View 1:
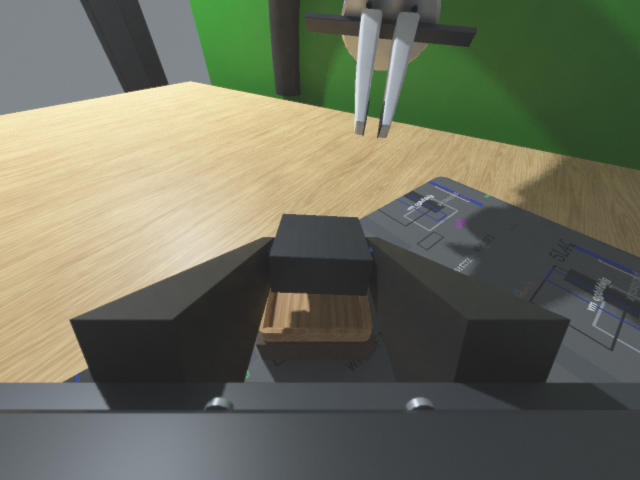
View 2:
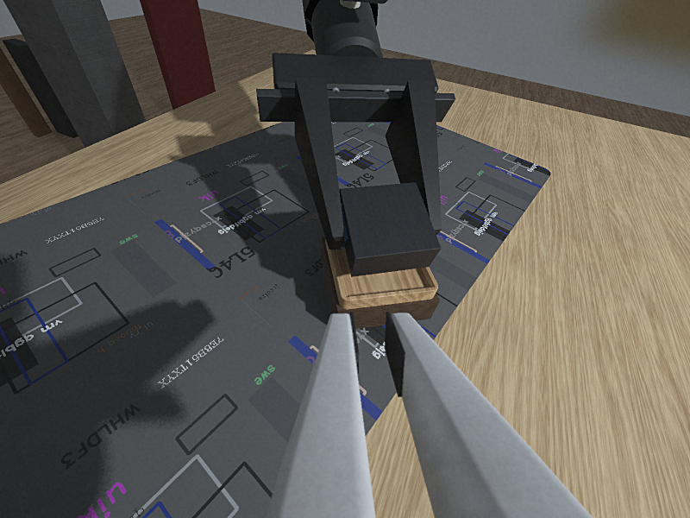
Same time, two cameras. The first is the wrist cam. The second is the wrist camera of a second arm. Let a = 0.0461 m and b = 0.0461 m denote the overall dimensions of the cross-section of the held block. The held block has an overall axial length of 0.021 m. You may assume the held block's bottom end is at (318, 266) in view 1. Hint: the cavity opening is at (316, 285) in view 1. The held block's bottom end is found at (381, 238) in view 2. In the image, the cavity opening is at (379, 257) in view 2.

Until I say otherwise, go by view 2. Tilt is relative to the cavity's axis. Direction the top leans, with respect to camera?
Toward the camera.
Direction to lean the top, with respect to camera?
Away from the camera.
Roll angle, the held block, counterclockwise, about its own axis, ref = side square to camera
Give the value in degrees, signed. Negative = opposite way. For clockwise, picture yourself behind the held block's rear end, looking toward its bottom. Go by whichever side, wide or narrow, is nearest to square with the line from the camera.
+29
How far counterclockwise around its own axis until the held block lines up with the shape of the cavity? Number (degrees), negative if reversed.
0
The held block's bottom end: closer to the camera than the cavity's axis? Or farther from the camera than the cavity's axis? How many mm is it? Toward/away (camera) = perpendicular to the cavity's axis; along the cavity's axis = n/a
1.2 mm closer
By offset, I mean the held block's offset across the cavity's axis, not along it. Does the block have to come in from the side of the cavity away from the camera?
No
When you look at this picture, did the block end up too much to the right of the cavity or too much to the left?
left
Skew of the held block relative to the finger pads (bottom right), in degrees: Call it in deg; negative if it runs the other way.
+3
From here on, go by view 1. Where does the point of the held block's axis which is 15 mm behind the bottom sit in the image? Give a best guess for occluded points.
(320, 243)
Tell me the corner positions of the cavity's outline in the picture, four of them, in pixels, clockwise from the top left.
(278, 254), (354, 254), (364, 325), (266, 325)
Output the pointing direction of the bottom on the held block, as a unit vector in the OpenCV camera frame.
[-0.06, 0.87, 0.50]
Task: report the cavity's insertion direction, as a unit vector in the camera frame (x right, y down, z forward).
[0.00, 0.73, 0.68]
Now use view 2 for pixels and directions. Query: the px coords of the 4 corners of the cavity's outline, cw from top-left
(332, 232), (403, 227), (431, 284), (348, 294)
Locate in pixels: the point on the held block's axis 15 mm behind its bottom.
(386, 223)
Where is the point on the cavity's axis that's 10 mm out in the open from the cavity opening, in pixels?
(381, 246)
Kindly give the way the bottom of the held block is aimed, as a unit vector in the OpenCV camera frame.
[-0.08, 0.49, 0.87]
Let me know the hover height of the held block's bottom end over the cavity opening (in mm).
17.5
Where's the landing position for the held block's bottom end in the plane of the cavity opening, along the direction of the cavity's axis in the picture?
(376, 258)
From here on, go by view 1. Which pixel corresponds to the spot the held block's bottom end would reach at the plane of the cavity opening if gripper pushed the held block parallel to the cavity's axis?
(319, 284)
